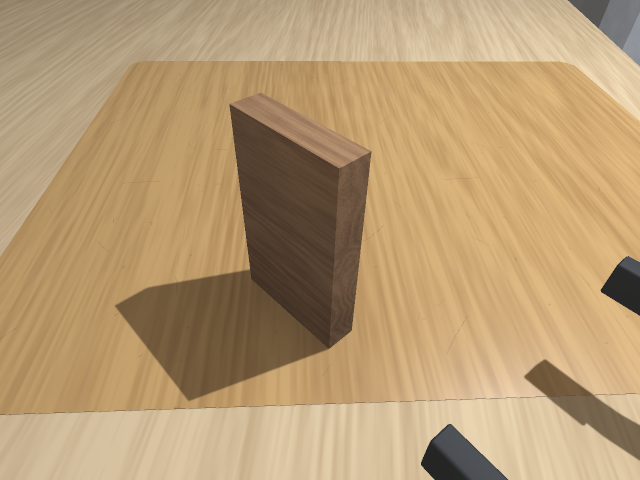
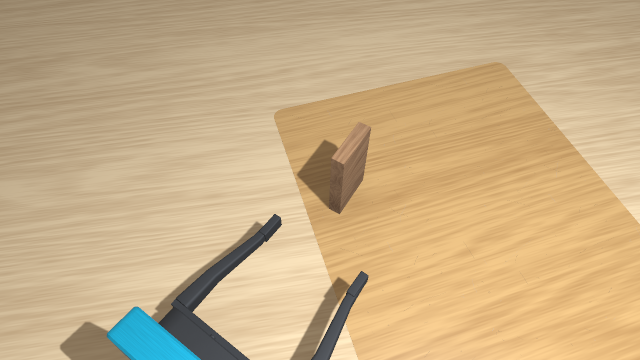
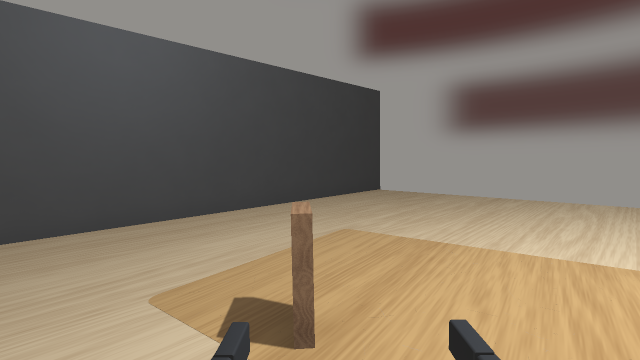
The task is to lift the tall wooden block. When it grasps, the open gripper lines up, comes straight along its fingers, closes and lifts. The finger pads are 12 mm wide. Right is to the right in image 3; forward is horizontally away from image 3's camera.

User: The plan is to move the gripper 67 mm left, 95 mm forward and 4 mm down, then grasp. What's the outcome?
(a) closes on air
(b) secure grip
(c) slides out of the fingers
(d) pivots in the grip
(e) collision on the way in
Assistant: e

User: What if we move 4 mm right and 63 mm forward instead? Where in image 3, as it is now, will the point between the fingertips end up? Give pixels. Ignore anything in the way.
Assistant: [346, 280]
